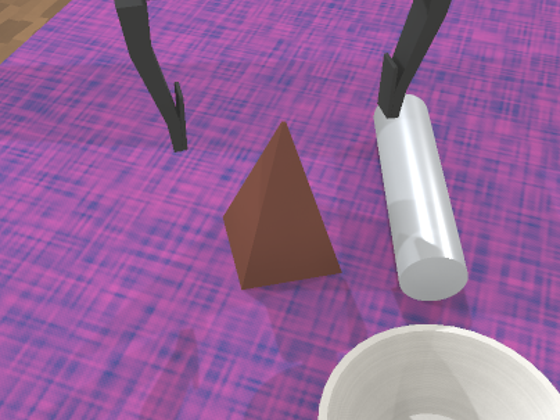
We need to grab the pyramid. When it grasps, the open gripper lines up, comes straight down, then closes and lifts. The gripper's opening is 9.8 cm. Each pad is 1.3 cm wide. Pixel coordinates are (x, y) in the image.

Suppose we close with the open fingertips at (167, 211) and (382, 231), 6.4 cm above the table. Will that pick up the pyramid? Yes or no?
No
